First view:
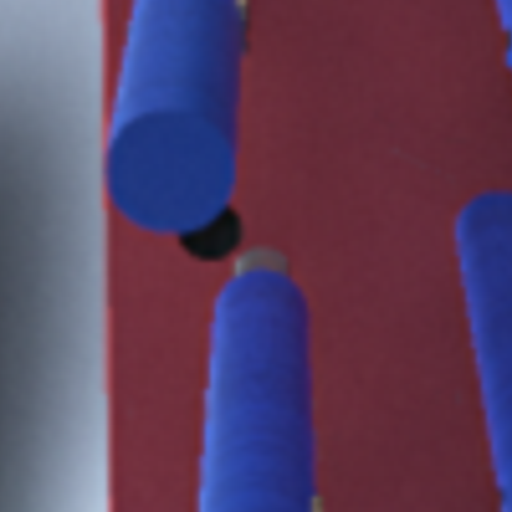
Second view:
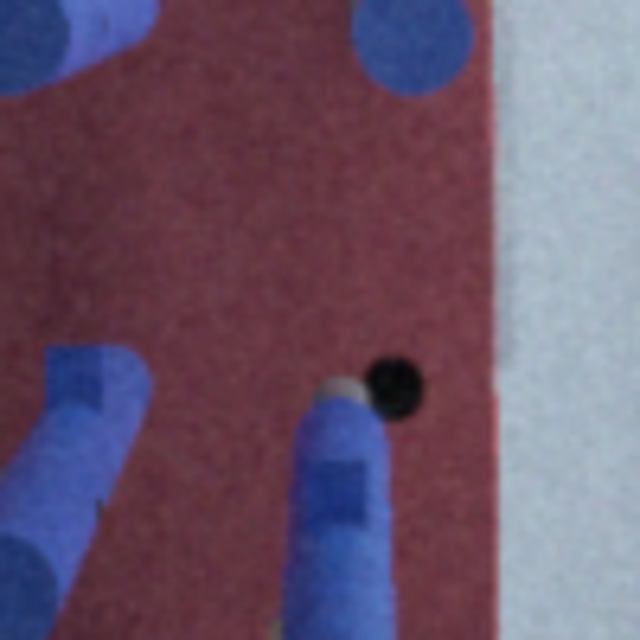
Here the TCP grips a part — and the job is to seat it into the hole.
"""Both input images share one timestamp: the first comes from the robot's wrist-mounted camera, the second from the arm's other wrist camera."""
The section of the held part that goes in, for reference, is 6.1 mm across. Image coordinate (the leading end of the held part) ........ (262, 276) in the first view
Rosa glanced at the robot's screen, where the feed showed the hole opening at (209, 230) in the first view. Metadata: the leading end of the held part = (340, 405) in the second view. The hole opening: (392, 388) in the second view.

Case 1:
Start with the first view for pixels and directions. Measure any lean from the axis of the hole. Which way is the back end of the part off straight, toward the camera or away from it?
Toward the camera, by 8.3°.

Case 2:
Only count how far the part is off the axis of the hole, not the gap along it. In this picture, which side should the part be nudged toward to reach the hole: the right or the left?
It should be nudged toward the left.

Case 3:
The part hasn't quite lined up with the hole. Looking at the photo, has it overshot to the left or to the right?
It has overshot to the right.

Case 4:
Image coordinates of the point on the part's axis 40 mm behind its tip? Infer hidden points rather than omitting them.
(258, 469)

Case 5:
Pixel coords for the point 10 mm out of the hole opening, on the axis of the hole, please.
(206, 281)

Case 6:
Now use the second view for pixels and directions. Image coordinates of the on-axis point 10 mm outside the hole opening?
(395, 411)

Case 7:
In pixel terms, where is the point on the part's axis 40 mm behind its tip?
(336, 594)

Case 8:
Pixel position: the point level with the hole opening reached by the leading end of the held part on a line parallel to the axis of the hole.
(340, 386)

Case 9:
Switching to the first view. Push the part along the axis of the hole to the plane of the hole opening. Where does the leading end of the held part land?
(263, 233)
